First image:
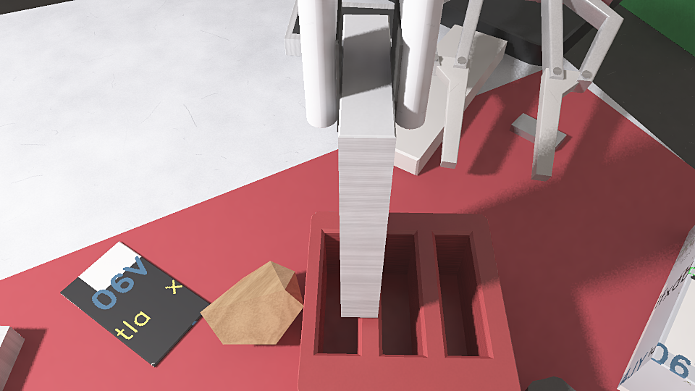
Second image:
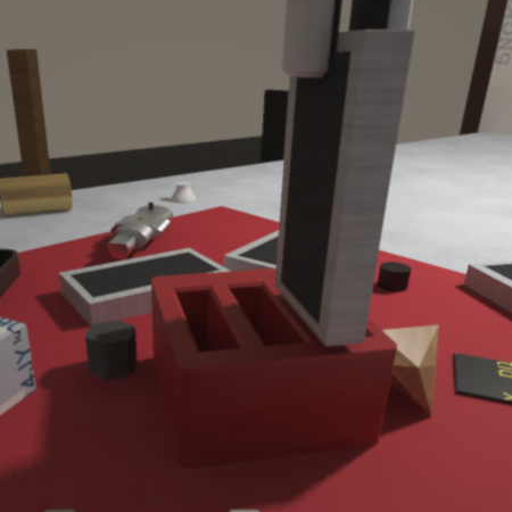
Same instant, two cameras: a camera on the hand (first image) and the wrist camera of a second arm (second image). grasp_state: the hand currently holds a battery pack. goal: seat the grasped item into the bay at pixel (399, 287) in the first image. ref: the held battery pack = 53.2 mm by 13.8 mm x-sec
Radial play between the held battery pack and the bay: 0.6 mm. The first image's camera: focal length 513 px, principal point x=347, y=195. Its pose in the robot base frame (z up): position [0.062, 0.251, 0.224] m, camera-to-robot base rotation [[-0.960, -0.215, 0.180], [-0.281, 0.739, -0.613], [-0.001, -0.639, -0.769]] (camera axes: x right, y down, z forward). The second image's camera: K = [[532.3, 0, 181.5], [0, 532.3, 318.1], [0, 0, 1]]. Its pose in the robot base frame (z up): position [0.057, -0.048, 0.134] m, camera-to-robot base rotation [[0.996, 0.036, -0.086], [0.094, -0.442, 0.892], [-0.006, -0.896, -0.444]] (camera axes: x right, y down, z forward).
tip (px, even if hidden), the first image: x=359, y=258
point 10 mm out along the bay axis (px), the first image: x=401, y=274
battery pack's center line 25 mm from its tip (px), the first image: x=361, y=221
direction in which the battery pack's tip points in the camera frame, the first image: [0.00, 0.64, 0.77]
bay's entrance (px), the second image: x=263, y=309
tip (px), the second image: x=314, y=311
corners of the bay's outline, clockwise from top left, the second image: x=228, y=285, x=261, y=282, x=307, y=340, x=266, y=344
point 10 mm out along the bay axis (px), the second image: x=265, y=286
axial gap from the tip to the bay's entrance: 3 mm
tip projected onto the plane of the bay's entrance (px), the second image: x=313, y=319
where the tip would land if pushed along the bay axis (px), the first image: x=359, y=262

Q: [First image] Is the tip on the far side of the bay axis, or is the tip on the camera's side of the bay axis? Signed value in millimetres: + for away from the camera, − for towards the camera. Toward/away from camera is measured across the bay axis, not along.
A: 10

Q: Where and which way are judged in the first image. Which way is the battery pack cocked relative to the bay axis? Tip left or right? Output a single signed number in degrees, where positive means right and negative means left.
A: 0

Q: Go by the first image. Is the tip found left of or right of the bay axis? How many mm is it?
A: 17 mm left
